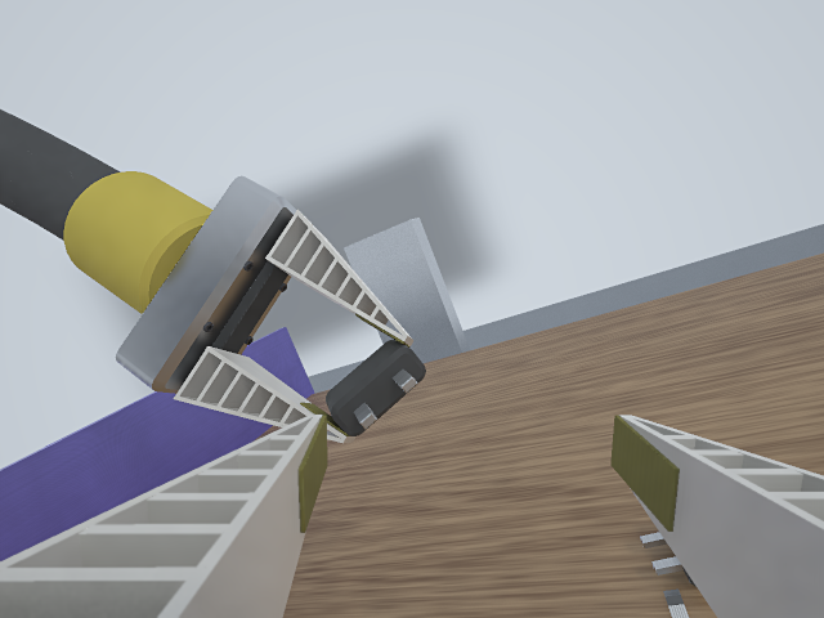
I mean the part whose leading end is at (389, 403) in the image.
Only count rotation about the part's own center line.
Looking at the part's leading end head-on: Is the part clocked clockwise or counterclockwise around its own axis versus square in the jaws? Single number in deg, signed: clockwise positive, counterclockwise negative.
18

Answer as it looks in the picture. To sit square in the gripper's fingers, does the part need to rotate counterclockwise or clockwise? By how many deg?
Counterclockwise, 18°

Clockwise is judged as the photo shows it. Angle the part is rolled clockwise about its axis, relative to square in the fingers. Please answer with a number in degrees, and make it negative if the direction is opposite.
18
